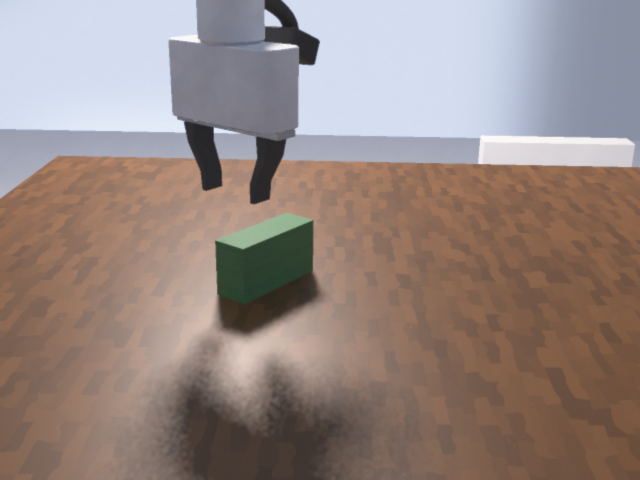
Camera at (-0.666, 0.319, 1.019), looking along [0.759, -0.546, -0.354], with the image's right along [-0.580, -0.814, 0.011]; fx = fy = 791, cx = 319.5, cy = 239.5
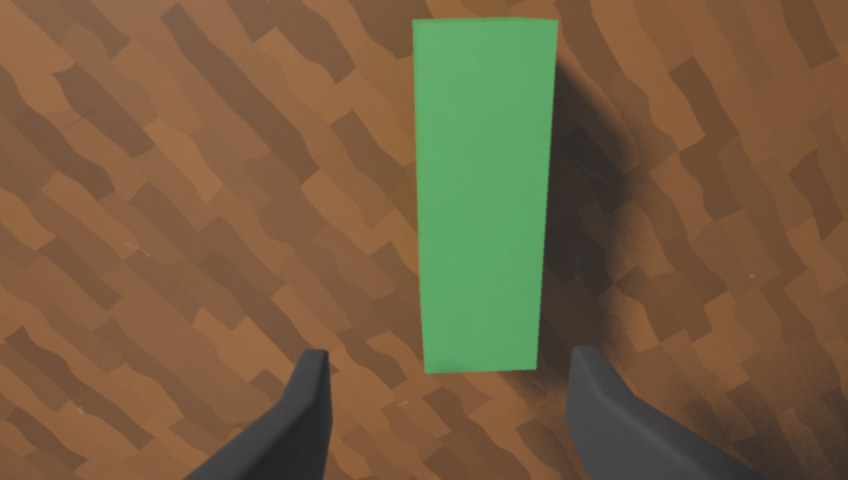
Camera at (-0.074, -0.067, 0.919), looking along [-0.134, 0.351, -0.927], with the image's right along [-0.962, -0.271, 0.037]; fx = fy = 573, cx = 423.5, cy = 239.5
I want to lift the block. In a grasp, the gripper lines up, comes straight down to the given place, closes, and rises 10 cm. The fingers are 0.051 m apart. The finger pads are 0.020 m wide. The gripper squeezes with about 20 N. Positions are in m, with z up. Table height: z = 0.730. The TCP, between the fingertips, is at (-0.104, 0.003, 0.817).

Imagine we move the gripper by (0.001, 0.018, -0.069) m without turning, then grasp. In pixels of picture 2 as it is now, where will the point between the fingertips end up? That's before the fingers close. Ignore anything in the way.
(415, 305)

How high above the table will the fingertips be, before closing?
0.018 m

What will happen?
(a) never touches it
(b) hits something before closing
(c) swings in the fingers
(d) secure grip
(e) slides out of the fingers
b
